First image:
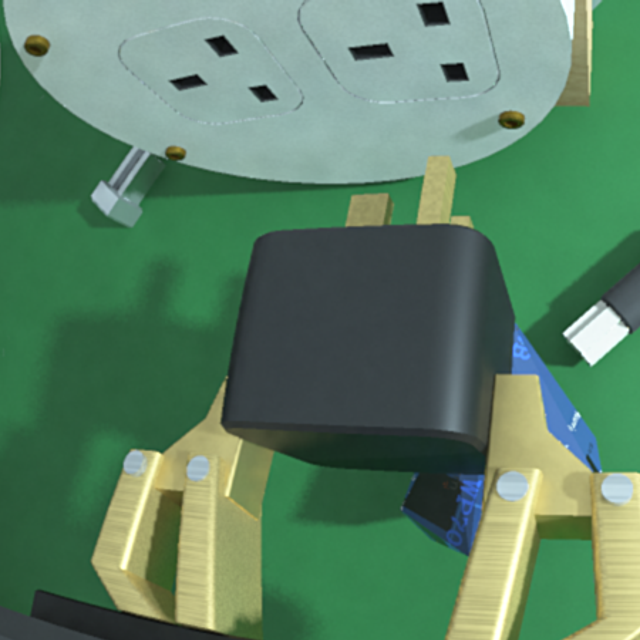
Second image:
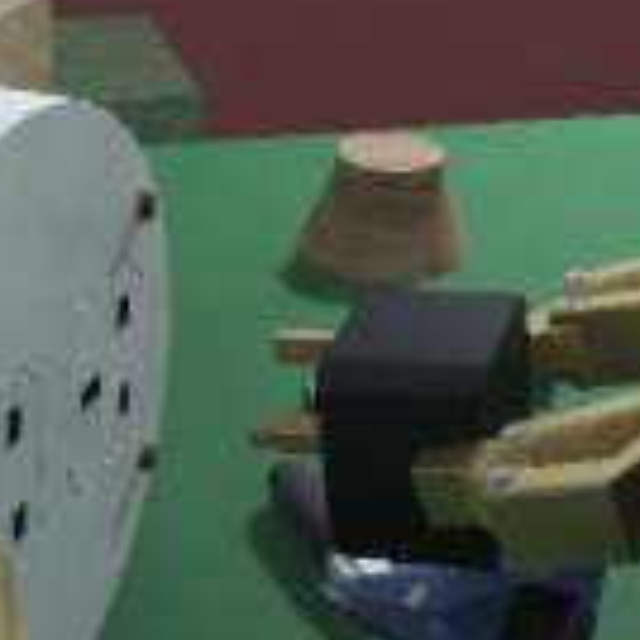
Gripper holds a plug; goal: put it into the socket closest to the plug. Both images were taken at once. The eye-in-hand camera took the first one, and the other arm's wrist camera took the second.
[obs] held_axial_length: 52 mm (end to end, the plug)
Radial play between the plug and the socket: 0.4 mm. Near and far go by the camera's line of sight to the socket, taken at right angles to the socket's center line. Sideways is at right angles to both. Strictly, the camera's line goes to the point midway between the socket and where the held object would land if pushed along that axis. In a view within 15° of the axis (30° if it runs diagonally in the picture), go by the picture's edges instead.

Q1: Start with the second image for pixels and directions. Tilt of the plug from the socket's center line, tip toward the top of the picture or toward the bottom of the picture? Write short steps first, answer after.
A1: Tip at [265, 412]
30 mm back along its center line: [404, 422]
If it were straight, that would be at [404, 442]
The difference has a component of 18.9 px toward the top of the picture
At about 4.9 px/mm, that's 18.9 / 4.9 = 3.9 mm
Its tail end leans asin(3.9 / 30) = 7° that way, so its tip points toward the bottom of the picture
Answer: Down
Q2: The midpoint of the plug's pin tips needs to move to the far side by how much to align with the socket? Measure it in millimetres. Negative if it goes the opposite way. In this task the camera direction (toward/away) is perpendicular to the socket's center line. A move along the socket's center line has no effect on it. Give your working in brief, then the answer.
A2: The second image: tip at [265, 412], socket at [105, 376]
The first image: tip at [408, 196], socket at [402, 48]
Let g be the gap along the axis, d the offset away from the second image's camera, and s the offset downward in the second image
s ≈ 0.4 mm
In the second image it looks 34.5 mm out along the axis: 0.93 g + 0.36 d = 34.5
In the first image it looks 5.8 mm across the axis (right is positive): 0.98 d - 0.19 s = 5.8
Solving: g = 34.8 mm, d = 6.0 mm
Answer: -6.0
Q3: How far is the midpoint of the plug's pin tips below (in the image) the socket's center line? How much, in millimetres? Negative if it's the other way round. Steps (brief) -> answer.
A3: Tip at [265, 412], socket at [105, 376]
Gap along the axis ≈ 34.7 mm
Pushed straight in, it lands at [115, 380]
Its miss has a component of 2.1 px toward the bottom of the picture
Scale that way ≈ 4.63 px/mm
Offset = 2.1 / 4.63 = 0.5 mm
Answer: 0.5
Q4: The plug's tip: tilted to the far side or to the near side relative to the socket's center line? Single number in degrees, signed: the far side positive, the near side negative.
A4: 5
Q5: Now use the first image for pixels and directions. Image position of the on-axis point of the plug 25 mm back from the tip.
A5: [390, 311]
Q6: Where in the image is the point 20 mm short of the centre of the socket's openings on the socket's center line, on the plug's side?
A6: [389, 126]
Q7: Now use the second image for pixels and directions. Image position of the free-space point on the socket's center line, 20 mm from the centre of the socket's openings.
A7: [192, 395]
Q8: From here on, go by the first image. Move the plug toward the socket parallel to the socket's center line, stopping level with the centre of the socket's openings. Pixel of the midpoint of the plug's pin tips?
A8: [427, 56]
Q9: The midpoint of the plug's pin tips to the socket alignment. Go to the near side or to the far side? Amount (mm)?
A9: 1.7 mm to the near side
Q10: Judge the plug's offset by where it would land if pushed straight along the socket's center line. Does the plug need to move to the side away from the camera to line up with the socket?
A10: No
